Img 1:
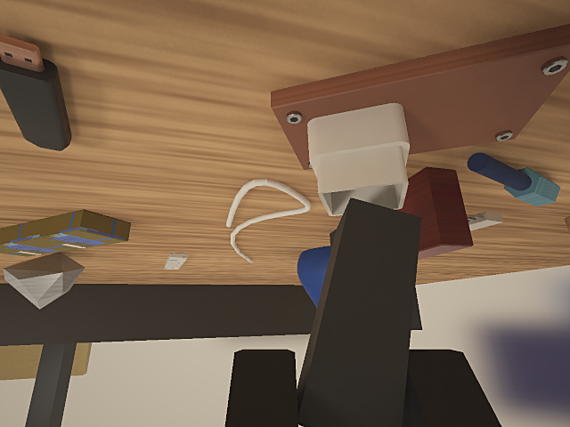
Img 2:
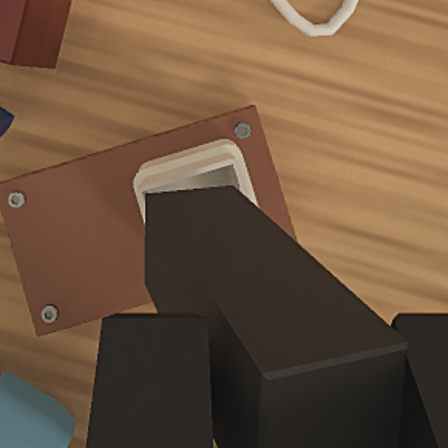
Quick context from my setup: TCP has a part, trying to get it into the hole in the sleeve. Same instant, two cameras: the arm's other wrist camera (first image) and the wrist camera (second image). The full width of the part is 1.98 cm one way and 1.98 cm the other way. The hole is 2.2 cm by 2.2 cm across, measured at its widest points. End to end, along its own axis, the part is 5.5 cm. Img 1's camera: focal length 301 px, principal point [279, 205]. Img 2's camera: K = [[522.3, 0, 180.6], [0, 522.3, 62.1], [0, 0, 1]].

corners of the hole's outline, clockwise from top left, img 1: [322, 193], [403, 183], [398, 208], [332, 215]
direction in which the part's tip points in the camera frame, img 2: [-0.30, -0.14, 0.94]
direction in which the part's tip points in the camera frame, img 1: [0.30, -0.83, 0.47]
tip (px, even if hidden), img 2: [188, 231]
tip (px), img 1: [375, 221]
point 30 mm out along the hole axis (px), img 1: [375, 302]
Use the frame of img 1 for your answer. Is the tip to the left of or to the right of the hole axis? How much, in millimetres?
3 mm right
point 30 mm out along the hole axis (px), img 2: [205, 271]
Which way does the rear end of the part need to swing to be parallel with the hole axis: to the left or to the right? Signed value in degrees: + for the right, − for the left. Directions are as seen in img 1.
14.7
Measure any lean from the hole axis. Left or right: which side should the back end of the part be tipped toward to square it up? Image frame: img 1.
Right
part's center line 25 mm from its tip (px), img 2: [234, 296]
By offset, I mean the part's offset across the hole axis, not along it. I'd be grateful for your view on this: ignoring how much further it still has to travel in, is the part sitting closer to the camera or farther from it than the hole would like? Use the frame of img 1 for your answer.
farther
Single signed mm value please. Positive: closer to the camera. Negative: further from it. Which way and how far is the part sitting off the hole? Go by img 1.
-1
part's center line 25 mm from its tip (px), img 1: [360, 302]
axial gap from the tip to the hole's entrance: 7 mm
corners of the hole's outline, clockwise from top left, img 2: [141, 191], [233, 163], [261, 256], [169, 284]
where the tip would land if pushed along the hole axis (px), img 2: [188, 223]
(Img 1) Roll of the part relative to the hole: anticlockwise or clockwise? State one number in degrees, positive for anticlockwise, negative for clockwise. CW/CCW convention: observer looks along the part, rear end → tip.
-17.0
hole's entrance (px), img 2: [201, 224]
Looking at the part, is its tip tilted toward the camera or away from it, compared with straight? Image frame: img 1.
away
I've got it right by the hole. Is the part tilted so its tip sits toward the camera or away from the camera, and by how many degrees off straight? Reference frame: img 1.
Tip away from the camera, 15.5°
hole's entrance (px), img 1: [363, 201]
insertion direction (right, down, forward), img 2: [0.02, 0.04, 1.00]
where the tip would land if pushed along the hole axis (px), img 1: [372, 201]
